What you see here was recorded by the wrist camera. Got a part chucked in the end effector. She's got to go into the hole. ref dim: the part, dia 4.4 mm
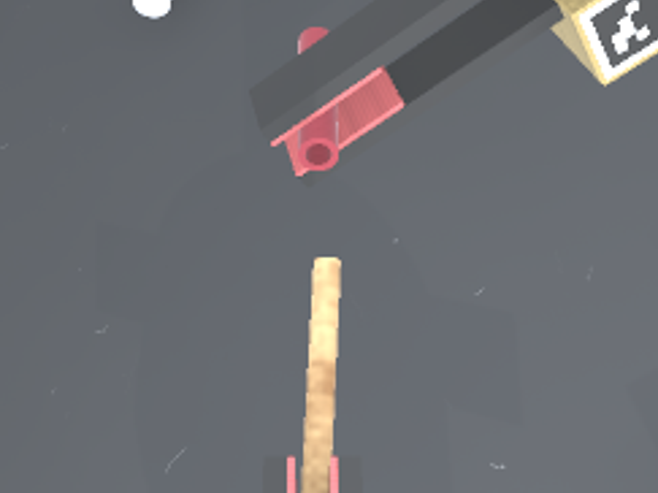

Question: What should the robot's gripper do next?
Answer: Tilt the part's rear end 3.9 degrees to the right and 22.2 degrees nearer to the camera, pivoting on its tip. Move the part 1 mm to the left. Then slide it straight in.
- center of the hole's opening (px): (318, 154)
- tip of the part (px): (327, 262)
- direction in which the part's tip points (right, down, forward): [0.06, -0.95, 0.32]
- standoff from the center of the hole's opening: 28 mm
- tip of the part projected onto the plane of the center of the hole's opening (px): (324, 153)
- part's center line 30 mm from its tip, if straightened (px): (331, 411)
